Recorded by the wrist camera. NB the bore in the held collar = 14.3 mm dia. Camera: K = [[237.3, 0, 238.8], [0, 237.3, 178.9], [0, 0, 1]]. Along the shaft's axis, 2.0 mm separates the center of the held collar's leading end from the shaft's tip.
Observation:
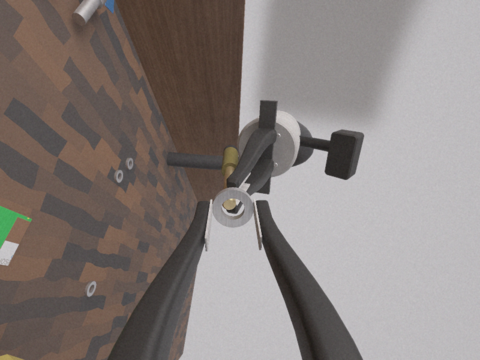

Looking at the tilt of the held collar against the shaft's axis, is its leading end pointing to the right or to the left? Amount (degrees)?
1.0° right
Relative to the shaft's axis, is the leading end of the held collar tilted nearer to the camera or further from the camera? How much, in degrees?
4.2° further
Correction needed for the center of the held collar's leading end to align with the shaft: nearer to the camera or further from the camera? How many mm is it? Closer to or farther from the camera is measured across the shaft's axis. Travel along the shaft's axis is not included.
0.2 mm further
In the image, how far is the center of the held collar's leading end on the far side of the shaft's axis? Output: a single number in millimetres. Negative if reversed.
-0.2
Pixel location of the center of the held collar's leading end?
(233, 205)
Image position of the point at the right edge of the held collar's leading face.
(253, 206)
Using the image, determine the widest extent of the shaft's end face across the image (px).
11
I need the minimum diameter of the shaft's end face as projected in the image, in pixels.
9
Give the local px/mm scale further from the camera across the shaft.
1.4
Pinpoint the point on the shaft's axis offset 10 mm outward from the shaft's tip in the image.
(228, 212)
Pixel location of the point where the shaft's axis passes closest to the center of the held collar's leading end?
(228, 206)
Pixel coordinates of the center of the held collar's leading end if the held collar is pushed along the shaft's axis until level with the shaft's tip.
(233, 204)
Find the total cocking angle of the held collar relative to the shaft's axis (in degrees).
4.4
